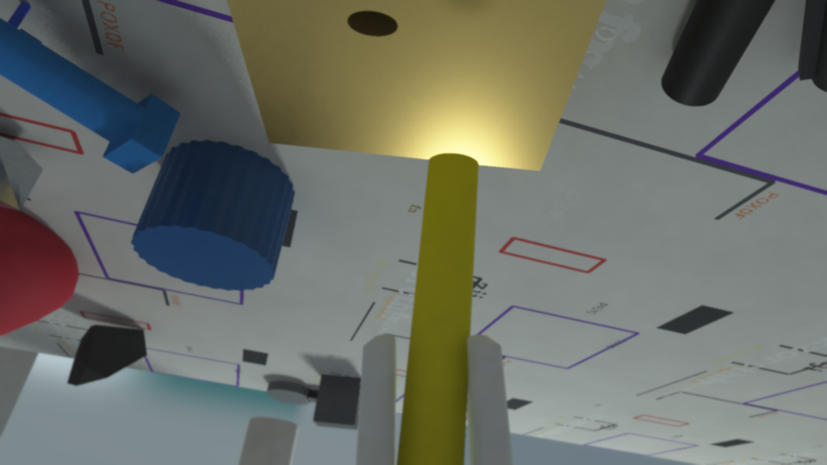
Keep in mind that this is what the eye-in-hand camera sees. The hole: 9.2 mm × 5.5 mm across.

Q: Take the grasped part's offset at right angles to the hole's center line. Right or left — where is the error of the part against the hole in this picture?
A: Right
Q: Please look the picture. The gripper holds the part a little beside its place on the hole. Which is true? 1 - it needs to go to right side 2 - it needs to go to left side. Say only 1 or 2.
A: 2
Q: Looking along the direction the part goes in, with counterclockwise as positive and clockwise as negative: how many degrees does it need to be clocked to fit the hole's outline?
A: -2°
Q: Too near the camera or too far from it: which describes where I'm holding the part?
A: Too far from it.
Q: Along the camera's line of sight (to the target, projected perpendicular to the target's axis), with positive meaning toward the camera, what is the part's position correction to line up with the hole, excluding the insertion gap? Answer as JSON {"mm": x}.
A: {"mm": 8}
